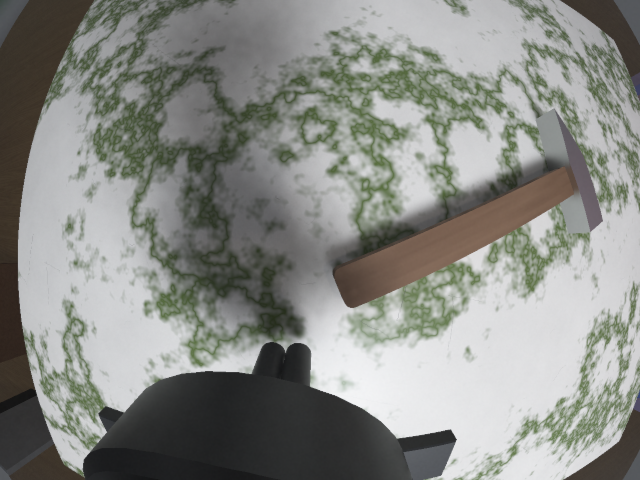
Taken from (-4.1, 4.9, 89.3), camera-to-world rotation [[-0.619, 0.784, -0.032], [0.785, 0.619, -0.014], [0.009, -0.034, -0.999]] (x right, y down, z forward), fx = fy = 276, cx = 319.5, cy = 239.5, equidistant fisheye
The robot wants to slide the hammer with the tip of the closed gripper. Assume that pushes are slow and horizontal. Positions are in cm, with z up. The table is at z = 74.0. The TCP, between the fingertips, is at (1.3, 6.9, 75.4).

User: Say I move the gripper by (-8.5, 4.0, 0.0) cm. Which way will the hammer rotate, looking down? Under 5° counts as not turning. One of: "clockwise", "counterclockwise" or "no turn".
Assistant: no turn

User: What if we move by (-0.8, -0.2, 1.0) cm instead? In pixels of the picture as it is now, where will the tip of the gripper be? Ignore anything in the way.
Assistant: (290, 345)
